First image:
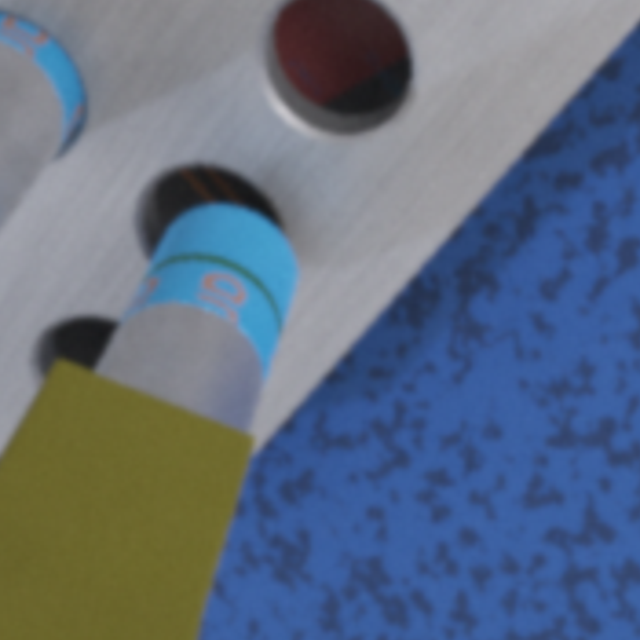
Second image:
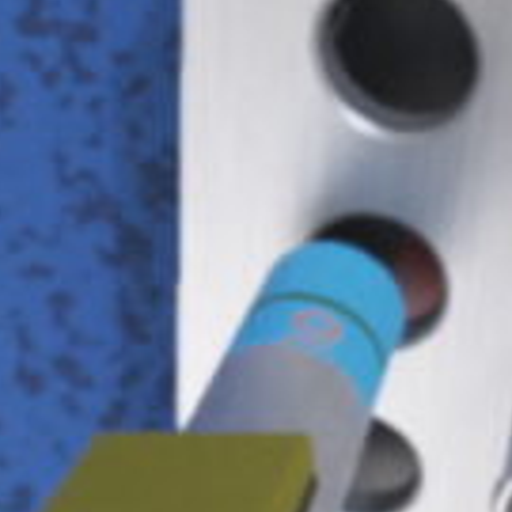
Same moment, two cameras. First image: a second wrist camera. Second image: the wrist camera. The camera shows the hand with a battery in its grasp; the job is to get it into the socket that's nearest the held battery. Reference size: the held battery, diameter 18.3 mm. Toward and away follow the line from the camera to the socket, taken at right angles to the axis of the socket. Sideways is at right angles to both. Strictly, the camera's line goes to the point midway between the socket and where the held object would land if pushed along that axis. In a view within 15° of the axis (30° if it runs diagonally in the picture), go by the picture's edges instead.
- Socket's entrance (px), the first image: (210, 233)
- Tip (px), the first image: (230, 266)
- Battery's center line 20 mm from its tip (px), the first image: (198, 342)
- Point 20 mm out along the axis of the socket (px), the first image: (177, 305)
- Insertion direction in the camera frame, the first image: [0.00, -0.62, 0.78]
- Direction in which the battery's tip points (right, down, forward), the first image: [0.00, -0.62, 0.78]
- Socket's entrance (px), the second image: (373, 284)
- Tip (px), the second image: (333, 306)
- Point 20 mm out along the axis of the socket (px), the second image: (343, 359)
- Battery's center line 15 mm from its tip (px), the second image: (308, 364)
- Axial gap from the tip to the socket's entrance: 6.1 mm
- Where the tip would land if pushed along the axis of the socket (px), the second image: (343, 284)
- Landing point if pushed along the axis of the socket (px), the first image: (238, 245)

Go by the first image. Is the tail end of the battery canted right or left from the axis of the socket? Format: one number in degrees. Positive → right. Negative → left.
0.0

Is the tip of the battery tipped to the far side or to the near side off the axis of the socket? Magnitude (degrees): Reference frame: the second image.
0.0°

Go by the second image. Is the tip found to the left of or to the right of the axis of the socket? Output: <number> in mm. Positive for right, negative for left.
-3.6
